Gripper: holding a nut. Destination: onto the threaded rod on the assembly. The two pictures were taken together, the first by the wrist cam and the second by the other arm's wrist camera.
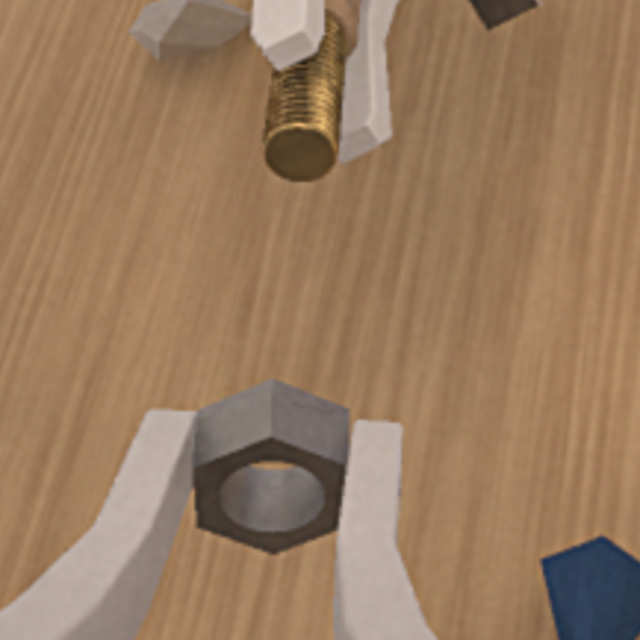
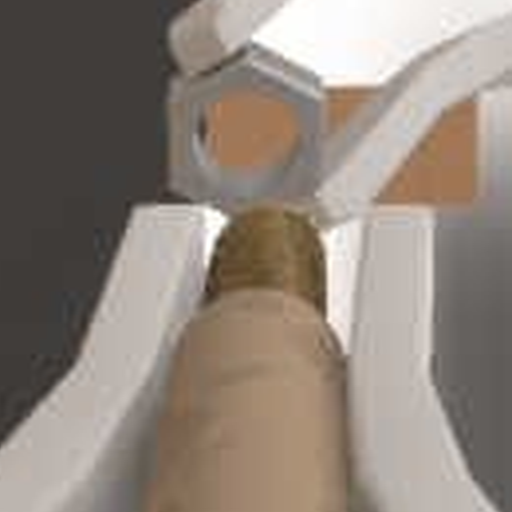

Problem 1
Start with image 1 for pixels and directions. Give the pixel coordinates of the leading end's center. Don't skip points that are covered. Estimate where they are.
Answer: (274, 435)
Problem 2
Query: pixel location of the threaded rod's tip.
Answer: (300, 154)
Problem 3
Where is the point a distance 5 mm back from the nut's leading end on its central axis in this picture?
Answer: (272, 496)
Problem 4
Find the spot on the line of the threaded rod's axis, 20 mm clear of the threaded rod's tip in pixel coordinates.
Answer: (279, 339)
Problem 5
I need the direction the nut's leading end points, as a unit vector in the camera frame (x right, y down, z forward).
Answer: [-0.03, -0.58, 0.81]
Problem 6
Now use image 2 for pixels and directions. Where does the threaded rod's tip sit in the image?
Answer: (268, 258)
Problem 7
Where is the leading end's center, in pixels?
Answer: (247, 143)
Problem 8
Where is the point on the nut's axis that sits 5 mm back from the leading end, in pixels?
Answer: (247, 120)
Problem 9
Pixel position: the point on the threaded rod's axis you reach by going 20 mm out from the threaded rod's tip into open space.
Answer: (276, 154)
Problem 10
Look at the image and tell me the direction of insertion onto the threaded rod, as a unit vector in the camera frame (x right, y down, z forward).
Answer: [0.06, 0.07, -1.00]
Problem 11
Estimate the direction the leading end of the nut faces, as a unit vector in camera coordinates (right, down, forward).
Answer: [0.09, 0.11, -0.99]
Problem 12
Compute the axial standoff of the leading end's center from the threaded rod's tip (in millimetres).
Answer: 27 mm
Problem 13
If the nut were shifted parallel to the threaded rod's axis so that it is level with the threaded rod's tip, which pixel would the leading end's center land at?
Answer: (229, 279)
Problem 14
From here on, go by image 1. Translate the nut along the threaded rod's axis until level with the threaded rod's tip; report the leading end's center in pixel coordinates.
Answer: (301, 177)
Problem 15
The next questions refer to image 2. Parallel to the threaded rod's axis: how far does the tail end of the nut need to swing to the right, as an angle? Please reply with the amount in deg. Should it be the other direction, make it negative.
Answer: 2
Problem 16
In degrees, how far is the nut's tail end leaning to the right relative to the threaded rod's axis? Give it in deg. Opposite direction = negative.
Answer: -2
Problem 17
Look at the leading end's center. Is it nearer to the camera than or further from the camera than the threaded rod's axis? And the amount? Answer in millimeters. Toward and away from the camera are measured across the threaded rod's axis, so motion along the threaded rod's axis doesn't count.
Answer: Further, 1 mm
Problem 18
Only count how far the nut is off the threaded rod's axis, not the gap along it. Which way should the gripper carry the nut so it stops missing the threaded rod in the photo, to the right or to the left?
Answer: It should carry it to the right.
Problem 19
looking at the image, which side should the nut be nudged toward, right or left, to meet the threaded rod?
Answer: right
